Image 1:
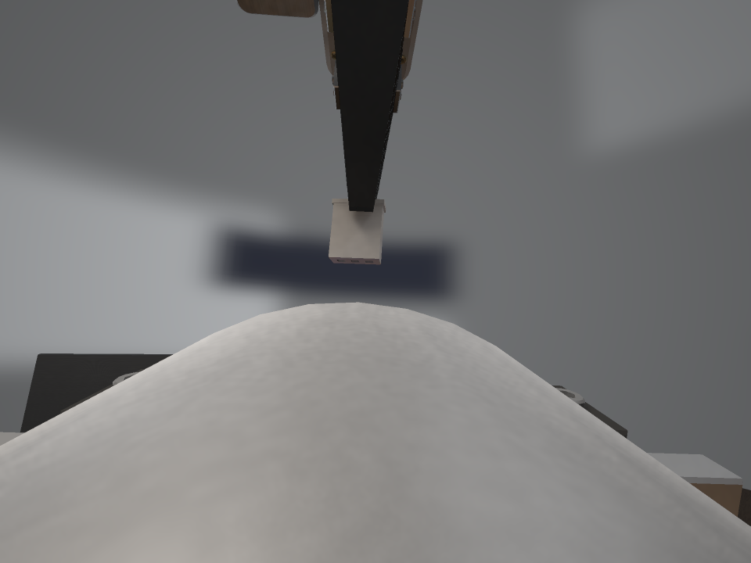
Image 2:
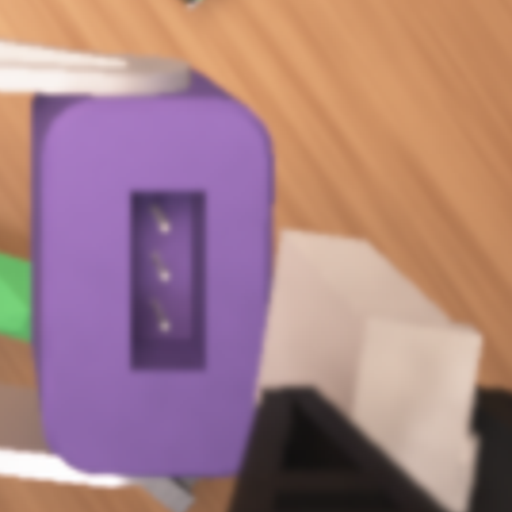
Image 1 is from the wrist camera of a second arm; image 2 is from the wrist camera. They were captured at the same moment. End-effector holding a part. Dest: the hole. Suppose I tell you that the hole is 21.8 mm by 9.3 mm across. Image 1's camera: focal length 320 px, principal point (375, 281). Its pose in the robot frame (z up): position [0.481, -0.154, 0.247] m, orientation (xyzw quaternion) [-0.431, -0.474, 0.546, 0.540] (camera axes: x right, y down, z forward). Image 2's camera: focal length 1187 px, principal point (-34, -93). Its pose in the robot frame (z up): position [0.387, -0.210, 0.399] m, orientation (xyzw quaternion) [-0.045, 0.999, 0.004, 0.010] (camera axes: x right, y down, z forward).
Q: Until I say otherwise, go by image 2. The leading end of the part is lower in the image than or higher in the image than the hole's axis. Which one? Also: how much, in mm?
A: higher, 2.2 mm
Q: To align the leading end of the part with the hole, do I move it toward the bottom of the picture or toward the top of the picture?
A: down
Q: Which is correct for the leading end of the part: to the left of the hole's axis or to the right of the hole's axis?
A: right
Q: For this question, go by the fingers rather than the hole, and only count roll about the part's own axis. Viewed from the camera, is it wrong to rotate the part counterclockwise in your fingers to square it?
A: No
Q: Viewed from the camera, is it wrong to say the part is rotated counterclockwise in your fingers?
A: Yes
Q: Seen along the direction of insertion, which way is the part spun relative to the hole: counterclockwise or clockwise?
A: It's spun clockwise.
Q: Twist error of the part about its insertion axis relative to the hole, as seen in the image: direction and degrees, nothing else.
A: clockwise 8°
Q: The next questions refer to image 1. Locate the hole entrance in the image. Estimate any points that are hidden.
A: (356, 317)
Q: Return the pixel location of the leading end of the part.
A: (355, 261)
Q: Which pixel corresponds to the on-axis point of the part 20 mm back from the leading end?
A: (358, 216)
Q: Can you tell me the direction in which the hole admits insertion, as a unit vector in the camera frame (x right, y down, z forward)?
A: [-0.04, 0.98, -0.20]
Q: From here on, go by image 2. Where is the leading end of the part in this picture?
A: (307, 337)
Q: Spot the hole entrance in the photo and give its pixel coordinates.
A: (168, 280)
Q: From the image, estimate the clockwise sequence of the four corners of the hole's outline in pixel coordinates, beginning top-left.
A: (129, 189), (206, 189), (206, 371), (129, 371)
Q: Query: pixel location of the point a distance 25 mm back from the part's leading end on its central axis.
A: (397, 461)
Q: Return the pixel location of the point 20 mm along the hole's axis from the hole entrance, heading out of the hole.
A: (200, 342)
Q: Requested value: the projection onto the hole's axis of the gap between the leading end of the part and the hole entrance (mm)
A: 24.4 mm
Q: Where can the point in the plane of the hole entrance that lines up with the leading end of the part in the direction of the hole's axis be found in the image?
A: (249, 262)
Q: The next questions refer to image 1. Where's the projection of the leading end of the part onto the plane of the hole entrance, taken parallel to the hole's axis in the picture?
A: (351, 319)
